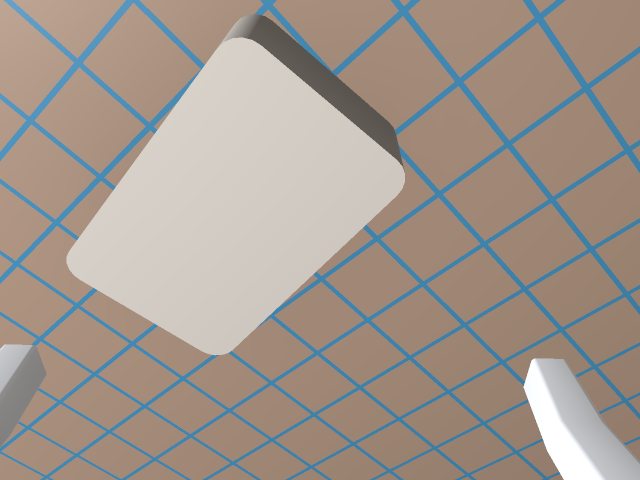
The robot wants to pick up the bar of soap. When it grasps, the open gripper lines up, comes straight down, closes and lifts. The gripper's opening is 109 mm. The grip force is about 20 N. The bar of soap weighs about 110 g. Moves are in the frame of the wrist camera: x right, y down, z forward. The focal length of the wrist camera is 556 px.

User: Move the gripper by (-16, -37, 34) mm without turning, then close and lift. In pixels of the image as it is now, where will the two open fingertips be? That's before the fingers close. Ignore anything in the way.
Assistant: (45, 207) and (426, 215)

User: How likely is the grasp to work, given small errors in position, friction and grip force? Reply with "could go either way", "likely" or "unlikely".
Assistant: likely

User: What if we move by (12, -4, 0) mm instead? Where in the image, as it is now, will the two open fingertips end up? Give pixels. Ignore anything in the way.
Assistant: (95, 342) and (582, 355)

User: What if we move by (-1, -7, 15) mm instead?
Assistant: (65, 320) and (499, 331)
